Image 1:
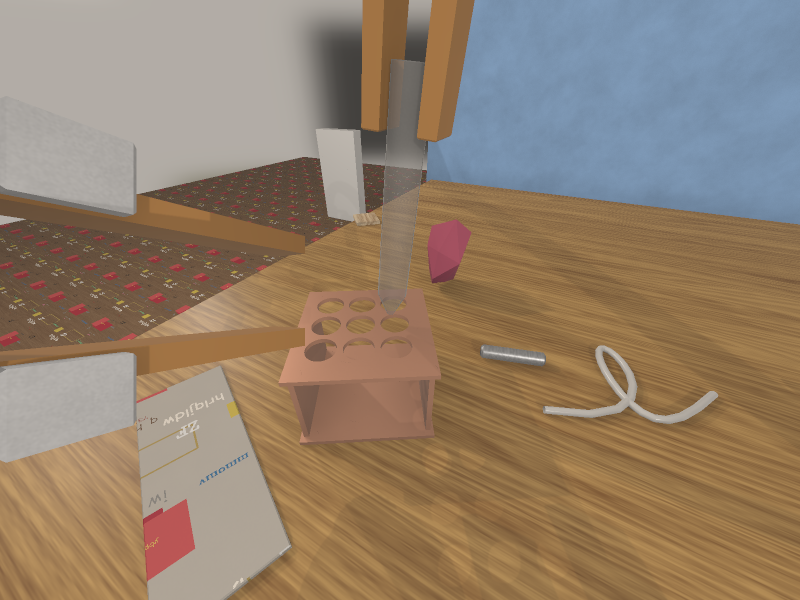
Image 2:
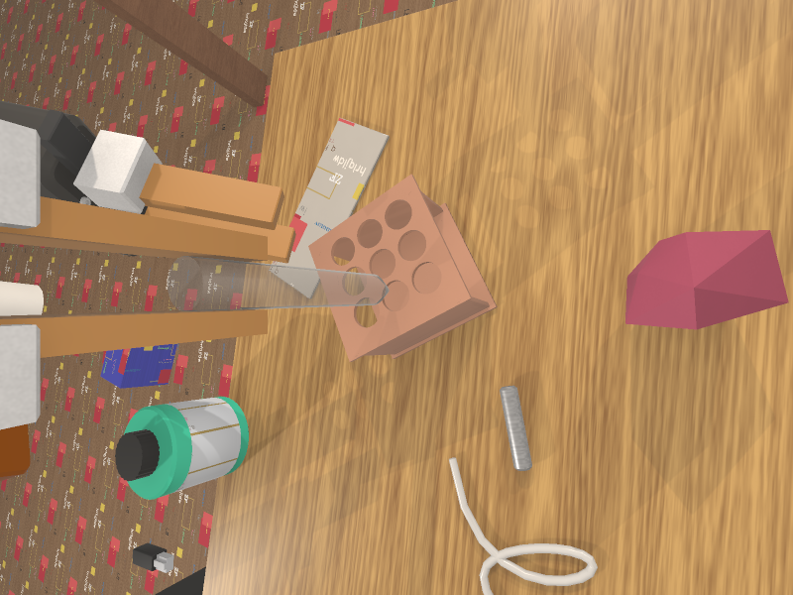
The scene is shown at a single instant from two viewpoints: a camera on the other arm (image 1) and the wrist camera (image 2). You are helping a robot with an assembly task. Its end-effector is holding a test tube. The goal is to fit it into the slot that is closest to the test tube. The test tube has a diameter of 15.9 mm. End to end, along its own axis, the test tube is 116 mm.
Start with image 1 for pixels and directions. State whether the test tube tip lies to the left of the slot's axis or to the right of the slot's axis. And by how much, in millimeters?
2.6 mm left

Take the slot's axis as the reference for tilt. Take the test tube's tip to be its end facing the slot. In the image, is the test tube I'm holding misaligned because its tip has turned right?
No

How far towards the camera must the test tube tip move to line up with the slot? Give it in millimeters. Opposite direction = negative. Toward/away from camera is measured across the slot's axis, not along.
-0.5

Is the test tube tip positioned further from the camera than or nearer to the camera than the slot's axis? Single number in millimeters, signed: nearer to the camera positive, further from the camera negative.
0.5

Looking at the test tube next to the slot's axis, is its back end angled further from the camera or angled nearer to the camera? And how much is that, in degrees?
3° nearer

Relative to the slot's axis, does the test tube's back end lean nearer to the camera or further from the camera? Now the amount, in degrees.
3° nearer

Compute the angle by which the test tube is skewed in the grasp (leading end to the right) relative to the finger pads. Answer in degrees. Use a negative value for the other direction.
0
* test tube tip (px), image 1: (390, 312)
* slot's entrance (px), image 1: (394, 322)
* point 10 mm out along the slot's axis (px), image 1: (394, 309)
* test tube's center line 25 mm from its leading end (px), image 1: (393, 277)
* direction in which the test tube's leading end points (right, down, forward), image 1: [-0.09, 0.79, 0.61]
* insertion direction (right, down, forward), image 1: [0.00, 0.82, 0.57]
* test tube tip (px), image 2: (385, 290)
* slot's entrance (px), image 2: (395, 295)
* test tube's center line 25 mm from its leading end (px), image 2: (360, 289)
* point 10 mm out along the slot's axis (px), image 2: (386, 293)
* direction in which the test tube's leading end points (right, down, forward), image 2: [0.47, 0.00, 0.88]
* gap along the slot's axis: 8.3 mm
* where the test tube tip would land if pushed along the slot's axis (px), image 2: (393, 291)
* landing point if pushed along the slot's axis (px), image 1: (390, 323)
